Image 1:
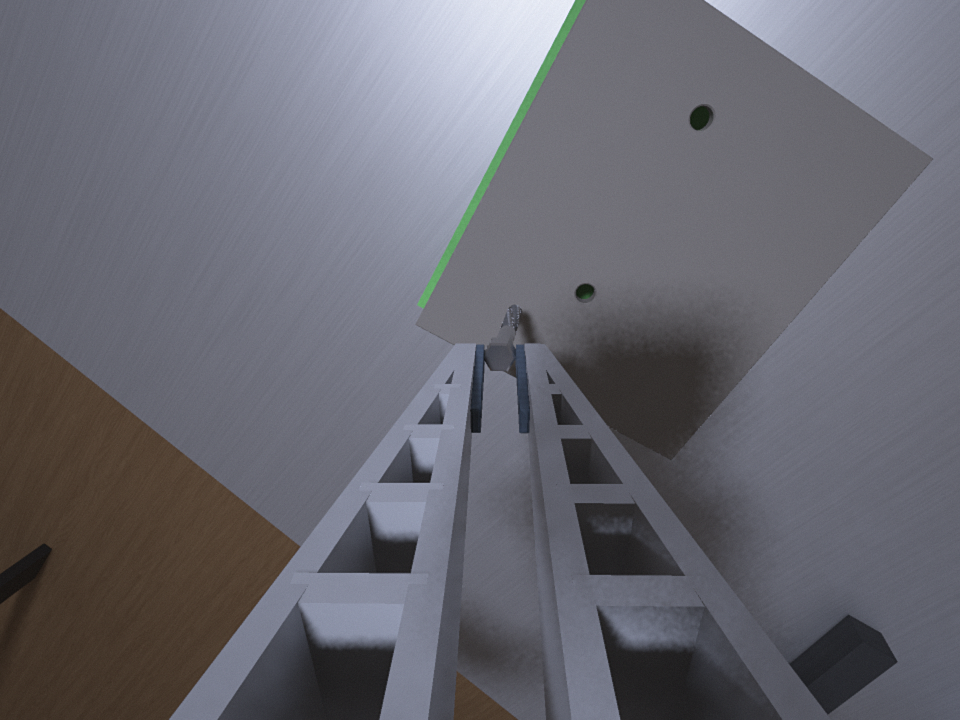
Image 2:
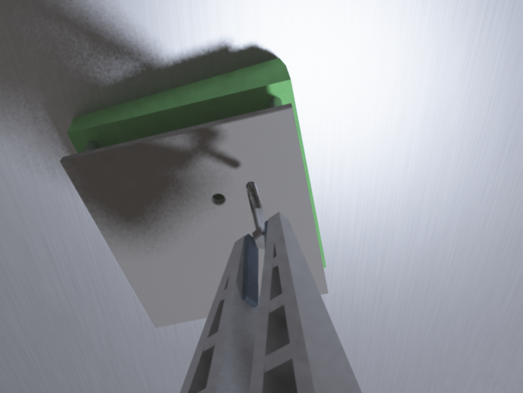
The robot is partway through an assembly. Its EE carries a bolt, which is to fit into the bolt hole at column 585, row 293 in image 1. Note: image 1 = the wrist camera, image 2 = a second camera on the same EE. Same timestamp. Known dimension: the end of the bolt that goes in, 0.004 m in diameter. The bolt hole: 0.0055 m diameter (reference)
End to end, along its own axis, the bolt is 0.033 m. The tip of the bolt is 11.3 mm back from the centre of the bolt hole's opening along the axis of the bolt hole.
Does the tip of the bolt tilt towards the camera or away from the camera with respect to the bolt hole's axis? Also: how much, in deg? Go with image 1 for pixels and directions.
away, 3°
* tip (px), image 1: (514, 311)
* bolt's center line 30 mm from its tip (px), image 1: (500, 352)
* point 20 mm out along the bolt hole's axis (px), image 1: (592, 319)
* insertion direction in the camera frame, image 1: [0.07, -0.43, 0.90]
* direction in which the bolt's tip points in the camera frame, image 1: [0.14, -0.38, 0.91]
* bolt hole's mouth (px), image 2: (218, 199)
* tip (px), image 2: (251, 185)
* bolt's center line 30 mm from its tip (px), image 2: (263, 236)
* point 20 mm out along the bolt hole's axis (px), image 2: (217, 230)
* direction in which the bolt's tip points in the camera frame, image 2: [-0.15, -0.55, 0.82]
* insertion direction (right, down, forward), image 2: [-0.06, -0.57, 0.82]
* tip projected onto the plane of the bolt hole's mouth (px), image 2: (249, 169)
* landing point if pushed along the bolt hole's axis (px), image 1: (516, 297)
